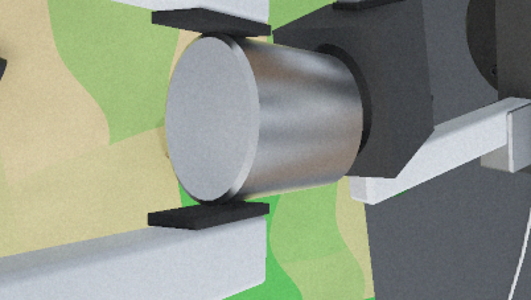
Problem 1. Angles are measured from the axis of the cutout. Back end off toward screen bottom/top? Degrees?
Toward screen top, 19°

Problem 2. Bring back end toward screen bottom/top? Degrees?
Toward screen bottom, 19°

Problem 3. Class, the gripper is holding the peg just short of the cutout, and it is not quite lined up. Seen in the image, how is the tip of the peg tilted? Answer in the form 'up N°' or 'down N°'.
down 19°

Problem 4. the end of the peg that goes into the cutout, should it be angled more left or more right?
left

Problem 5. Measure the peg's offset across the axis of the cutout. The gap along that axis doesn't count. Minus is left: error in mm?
6 mm

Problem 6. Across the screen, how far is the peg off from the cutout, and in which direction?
6 mm to the right

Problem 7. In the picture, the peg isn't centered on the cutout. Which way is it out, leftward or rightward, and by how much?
Rightward, 6 mm

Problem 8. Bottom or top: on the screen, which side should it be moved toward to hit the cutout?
bottom
